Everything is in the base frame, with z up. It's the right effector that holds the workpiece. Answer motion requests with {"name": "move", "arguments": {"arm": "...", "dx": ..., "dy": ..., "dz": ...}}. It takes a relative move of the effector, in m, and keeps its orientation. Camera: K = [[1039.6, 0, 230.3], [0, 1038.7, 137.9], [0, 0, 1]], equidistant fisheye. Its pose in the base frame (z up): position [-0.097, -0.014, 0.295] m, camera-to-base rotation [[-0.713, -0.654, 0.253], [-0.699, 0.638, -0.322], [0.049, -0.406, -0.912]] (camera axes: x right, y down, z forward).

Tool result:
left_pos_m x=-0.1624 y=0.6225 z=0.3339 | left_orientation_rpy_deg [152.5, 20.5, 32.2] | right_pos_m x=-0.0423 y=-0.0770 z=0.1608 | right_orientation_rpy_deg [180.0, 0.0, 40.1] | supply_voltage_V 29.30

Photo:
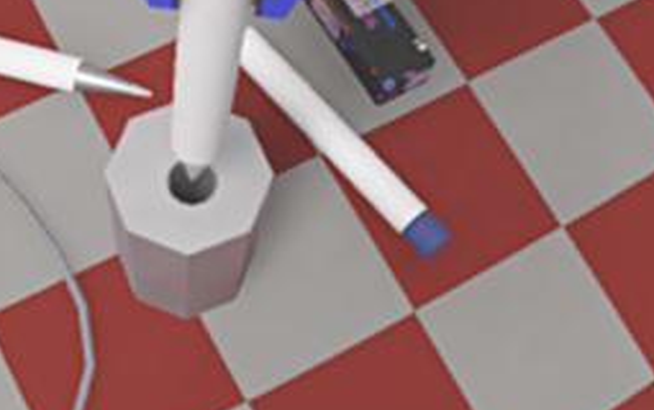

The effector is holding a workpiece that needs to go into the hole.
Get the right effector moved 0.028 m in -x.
{"name": "move", "arguments": {"arm": "right", "dx": -0.0280, "dy": 0.0000, "dz": 0.0000}}
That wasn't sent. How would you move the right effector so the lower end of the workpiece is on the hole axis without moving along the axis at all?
{"name": "move", "arguments": {"arm": "right", "dx": 0.0026, "dy": -0.0025, "dz": 0.0000}}
